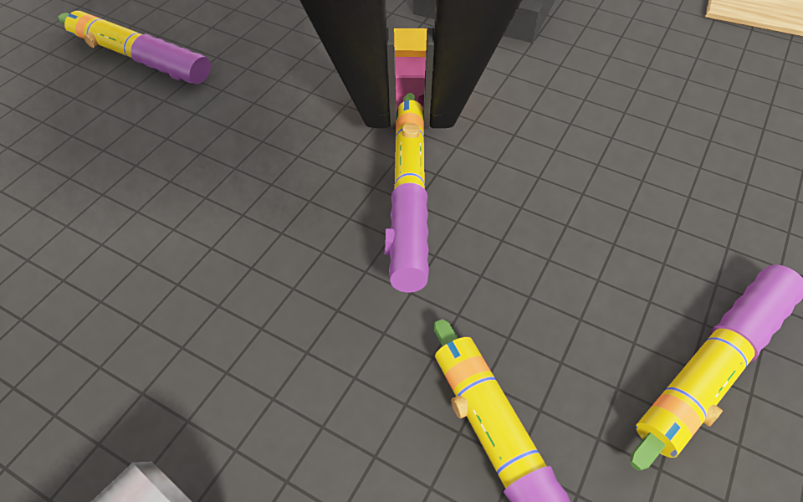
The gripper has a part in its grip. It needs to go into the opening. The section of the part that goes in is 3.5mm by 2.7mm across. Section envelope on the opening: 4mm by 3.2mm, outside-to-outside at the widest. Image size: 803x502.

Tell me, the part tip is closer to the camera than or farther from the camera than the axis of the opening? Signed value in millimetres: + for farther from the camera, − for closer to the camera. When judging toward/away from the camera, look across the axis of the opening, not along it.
-3.2
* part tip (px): (410, 96)
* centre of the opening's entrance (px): (424, 100)
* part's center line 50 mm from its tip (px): (409, 250)
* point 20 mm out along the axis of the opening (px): (425, 153)
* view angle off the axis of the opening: 39 degrees
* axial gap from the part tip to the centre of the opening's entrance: 2.1 mm
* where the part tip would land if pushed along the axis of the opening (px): (410, 90)
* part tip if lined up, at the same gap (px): (424, 105)
